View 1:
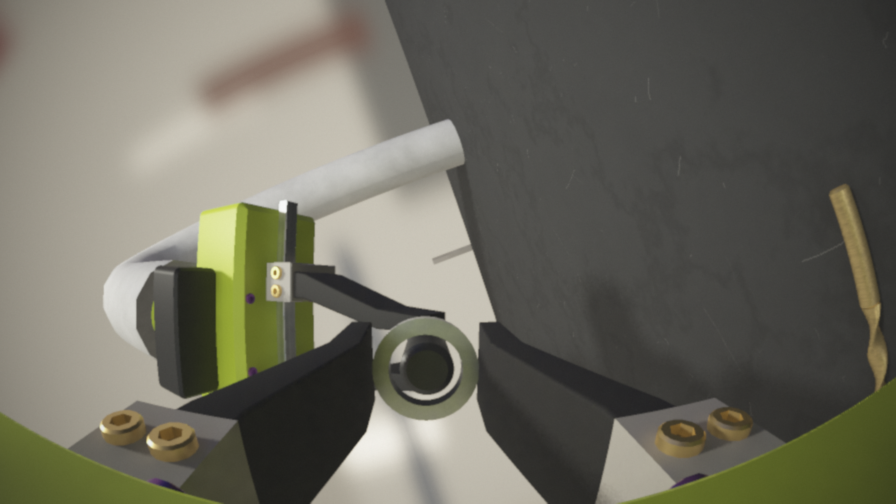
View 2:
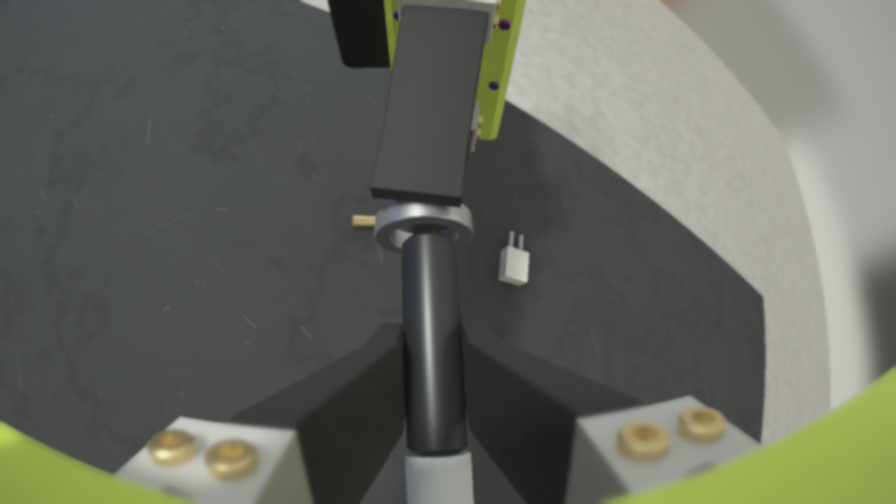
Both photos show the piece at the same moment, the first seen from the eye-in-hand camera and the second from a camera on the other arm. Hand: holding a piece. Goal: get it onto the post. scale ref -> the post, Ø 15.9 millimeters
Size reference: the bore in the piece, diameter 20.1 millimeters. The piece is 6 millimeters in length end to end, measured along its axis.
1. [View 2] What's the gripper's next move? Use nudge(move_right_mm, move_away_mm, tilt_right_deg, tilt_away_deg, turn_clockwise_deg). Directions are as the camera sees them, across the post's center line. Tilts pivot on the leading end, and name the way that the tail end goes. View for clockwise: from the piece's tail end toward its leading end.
nudge(1.3, 0.4, 0, 0, 0)
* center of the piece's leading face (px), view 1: [425, 366]
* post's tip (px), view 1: [427, 370]
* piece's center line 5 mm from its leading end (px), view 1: [425, 370]
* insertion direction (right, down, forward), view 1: [-0.06, 0.08, 0.99]
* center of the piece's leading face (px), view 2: [424, 238]
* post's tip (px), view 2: [428, 239]
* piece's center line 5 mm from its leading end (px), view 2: [423, 223]
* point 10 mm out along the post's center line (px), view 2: [427, 209]
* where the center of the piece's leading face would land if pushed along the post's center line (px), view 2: [424, 239]
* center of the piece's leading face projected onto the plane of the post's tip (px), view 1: [425, 366]
